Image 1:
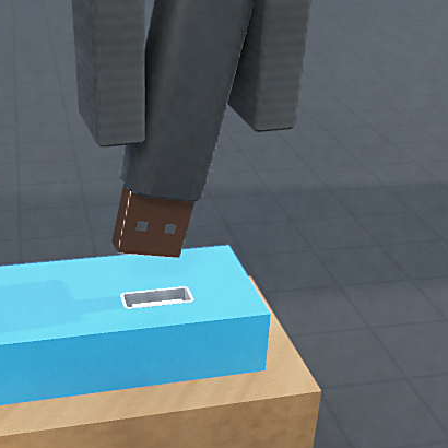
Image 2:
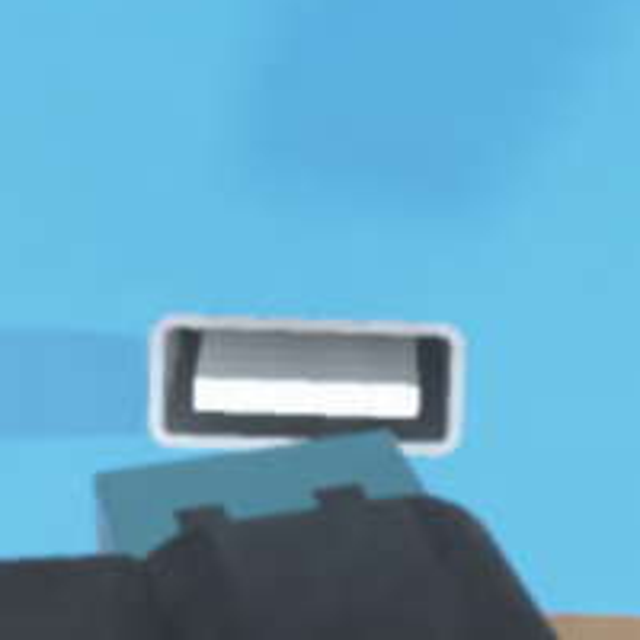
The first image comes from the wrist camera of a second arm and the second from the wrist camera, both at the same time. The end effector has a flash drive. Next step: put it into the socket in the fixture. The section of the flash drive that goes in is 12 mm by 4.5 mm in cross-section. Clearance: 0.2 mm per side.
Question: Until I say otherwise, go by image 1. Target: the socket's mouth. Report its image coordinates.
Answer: [157, 297]

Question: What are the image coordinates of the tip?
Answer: [145, 250]

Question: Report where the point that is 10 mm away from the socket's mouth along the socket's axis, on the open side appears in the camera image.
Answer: [156, 250]

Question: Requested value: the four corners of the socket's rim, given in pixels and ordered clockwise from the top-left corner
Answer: [122, 294], [185, 287], [191, 300], [127, 307]

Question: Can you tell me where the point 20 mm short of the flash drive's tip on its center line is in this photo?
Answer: [171, 143]

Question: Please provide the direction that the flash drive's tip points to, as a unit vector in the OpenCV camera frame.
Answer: [-0.25, 0.82, 0.51]

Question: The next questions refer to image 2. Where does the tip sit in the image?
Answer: [246, 501]

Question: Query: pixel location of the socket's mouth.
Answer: [306, 385]

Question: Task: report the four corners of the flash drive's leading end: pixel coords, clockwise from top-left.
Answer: [90, 469], [391, 426], [396, 532], [98, 578]

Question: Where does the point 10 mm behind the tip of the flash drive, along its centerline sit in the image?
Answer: [298, 614]

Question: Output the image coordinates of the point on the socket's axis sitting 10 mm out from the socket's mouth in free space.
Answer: [301, 478]

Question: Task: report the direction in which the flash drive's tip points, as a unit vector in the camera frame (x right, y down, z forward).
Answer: [-0.23, -0.15, 0.96]

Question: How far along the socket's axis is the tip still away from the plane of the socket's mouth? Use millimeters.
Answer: 10.6 mm

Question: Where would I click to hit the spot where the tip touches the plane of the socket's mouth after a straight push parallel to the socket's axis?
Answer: [256, 400]

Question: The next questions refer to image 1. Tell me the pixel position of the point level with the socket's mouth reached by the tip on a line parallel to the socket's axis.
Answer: [146, 300]

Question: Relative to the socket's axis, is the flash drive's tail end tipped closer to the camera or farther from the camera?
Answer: farther

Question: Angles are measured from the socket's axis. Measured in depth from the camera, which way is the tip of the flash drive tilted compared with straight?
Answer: Toward the camera

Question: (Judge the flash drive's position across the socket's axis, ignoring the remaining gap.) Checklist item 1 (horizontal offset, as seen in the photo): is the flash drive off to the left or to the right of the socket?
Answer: Left

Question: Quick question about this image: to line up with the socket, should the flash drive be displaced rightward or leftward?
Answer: It should be displaced rightward.

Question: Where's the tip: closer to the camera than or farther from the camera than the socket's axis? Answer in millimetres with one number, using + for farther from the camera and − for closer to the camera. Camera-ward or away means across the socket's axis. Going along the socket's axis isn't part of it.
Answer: -1.2

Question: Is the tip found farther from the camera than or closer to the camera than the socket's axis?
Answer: closer

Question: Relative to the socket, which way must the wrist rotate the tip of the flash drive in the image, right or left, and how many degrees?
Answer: Right, 13.0 degrees

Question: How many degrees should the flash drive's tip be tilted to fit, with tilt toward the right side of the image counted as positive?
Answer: 13.0°

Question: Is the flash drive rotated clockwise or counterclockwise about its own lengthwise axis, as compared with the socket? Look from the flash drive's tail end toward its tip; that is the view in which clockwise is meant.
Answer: counterclockwise
